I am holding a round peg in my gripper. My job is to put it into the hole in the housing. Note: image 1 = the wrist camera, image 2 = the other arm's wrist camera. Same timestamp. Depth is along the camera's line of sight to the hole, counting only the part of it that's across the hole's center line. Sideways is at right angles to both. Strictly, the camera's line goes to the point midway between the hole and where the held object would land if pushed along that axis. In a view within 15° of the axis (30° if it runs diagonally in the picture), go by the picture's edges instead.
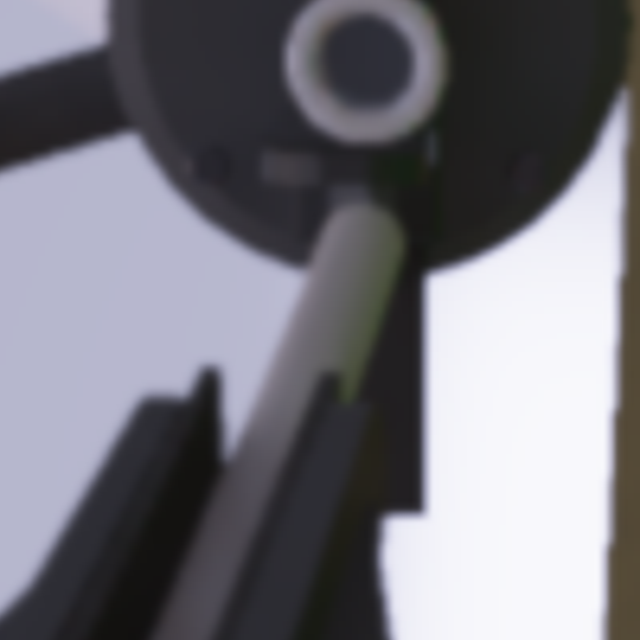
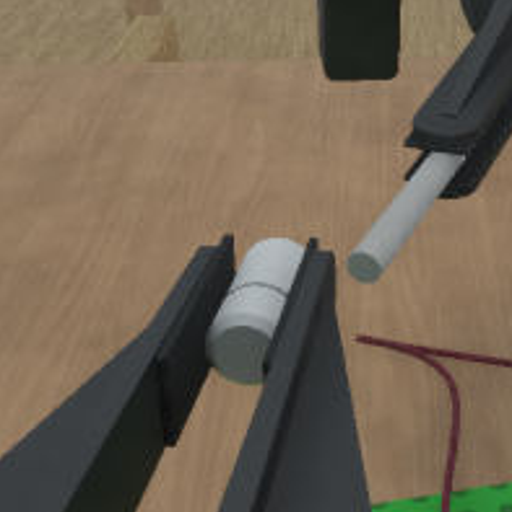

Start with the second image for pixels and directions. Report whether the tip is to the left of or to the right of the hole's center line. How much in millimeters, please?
12.6 mm right
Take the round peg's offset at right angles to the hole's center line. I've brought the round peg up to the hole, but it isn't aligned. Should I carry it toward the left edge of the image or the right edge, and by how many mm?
The left edge, 12.6 mm
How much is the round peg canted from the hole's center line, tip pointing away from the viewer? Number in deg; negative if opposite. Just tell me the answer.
+12
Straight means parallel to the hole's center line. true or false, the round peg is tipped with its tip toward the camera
false
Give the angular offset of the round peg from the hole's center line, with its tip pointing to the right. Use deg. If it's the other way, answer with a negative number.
-13
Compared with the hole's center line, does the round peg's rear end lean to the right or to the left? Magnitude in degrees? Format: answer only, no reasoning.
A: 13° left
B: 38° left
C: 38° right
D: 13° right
D
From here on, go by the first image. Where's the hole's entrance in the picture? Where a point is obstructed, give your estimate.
[367, 63]
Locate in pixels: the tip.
[364, 241]
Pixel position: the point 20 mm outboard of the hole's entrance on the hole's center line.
[361, 74]
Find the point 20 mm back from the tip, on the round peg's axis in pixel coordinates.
[322, 351]
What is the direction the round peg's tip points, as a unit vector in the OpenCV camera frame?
[-0.01, -0.50, 0.87]
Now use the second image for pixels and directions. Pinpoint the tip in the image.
[363, 268]
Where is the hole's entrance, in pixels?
[280, 270]
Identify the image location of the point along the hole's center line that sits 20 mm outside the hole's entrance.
[299, 222]
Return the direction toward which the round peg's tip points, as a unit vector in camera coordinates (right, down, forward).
[-0.28, 0.53, -0.80]
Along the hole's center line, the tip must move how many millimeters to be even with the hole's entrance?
1.3 mm
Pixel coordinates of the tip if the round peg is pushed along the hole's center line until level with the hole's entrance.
[362, 271]
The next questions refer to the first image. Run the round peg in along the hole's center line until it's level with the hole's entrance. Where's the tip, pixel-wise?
[364, 240]
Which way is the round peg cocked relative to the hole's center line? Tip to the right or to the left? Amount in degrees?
8° right
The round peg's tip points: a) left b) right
b
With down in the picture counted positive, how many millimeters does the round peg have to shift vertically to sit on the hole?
-13.3 mm
